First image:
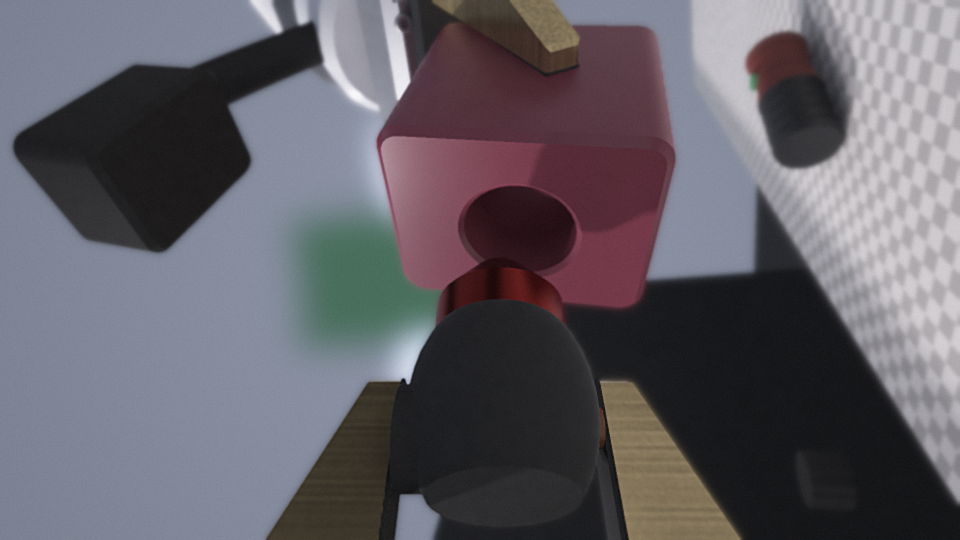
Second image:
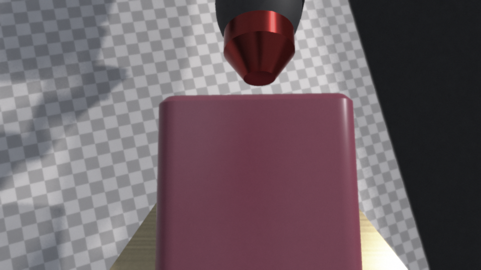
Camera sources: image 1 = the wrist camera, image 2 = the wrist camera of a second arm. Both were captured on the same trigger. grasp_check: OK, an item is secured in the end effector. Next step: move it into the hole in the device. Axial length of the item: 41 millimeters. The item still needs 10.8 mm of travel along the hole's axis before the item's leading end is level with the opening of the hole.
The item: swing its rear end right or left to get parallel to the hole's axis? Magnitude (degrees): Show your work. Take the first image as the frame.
Leading end at (498, 276)
30 mm back along its center line: (501, 423)
If it were straight, that would be at (467, 420)
The difference has a component of 34.1 px right
At about 6.78 px/mm, that's 34.1 / 6.78 = 5.0 mm
Its rear end leans asin(5.0 / 30) = 10° that way, so its leading end points left
Answer: 10° left

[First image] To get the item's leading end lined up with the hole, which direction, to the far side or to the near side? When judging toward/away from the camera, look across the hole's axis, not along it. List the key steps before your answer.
The first image: leading end at (498, 276), hole at (518, 235)
The second image: leading end at (259, 79), hole at (256, 115)
Let g be the gap along the axis, d the offset away from the first image's camera, and s the offset to the right in the first image
s ≈ -2.2 mm
In the first image it looks 8.2 mm out along the axis: 0.67 g + 0.74 d + 0.01 s = 8.2
In the second image it looks 11.1 mm out along the axis: 0.98 g + 0.02 d - 0.17 s = 11.1
Solving: g = 10.9 mm, d = 1.2 mm
Answer: near side

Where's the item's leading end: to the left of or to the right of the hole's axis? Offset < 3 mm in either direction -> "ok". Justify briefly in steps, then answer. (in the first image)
Leading end at (498, 276), hole at (518, 235)
Gap along the axis ≈ 10.8 mm
Pushed straight in, it lands at (507, 238)
Its miss has a component of 10.7 px left
Scale that way ≈ 4.96 px/mm
Offset = 10.7 / 4.96 = 2.2 mm
Answer: ok
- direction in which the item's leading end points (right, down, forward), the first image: [0.01, -0.71, 0.70]
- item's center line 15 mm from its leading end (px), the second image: (258, 36)
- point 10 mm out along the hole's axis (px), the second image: (255, 83)
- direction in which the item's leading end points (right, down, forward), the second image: [0.00, 0.96, -0.27]
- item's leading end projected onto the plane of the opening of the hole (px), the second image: (260, 113)
